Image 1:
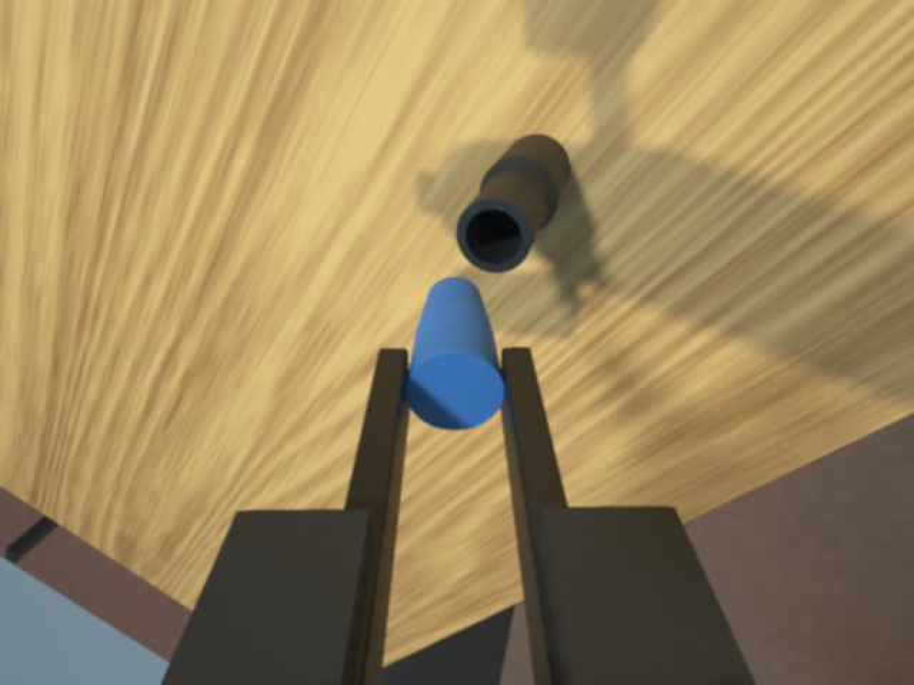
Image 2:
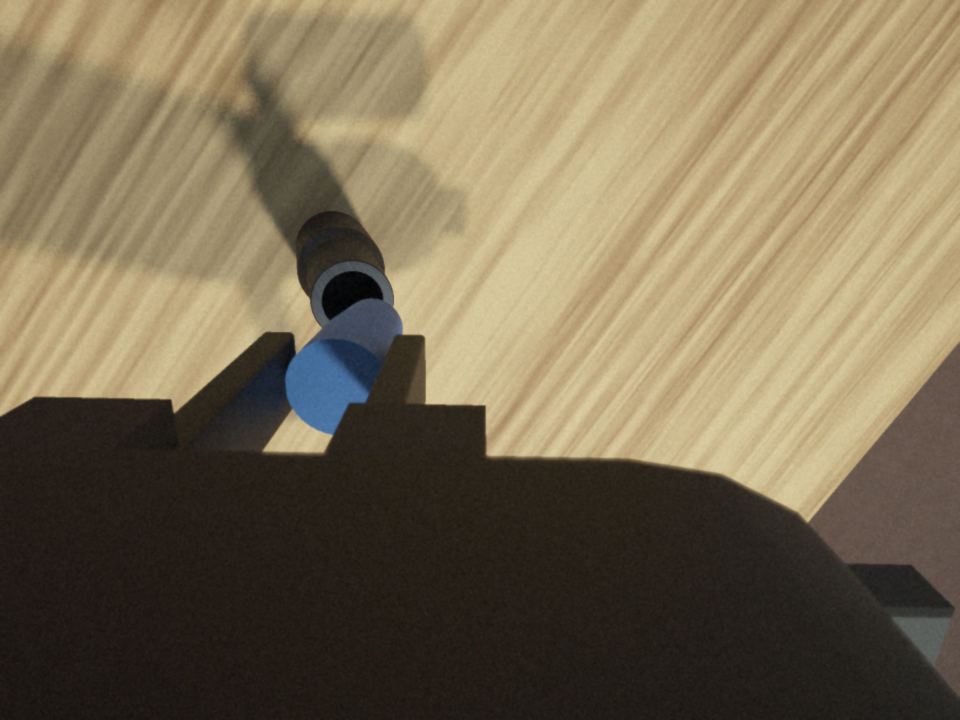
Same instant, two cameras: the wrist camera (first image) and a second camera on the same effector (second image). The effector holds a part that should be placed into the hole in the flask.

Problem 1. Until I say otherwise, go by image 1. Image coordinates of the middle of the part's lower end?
(454, 301)
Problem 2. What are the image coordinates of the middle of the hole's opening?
(493, 237)
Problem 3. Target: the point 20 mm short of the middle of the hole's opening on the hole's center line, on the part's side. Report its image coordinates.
(477, 262)
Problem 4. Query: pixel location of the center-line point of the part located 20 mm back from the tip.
(454, 344)
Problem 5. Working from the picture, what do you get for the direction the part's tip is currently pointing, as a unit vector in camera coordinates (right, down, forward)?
[-0.01, -0.54, 0.84]
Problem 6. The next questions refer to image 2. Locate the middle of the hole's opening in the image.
(353, 301)
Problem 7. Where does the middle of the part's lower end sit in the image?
(373, 327)
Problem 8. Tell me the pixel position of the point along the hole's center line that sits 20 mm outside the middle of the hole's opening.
(359, 320)
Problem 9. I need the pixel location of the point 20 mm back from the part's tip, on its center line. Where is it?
(357, 355)
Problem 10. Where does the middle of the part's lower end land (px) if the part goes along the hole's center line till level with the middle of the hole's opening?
(357, 289)
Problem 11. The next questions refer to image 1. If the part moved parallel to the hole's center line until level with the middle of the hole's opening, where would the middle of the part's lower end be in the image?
(488, 247)
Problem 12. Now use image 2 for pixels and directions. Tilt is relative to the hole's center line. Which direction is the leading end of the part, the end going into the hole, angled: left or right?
right
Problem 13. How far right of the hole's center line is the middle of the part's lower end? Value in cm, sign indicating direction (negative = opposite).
+0.15
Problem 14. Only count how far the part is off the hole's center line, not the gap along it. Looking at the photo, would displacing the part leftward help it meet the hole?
Yes
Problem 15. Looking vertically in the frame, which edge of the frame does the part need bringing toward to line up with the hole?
The bottom edge
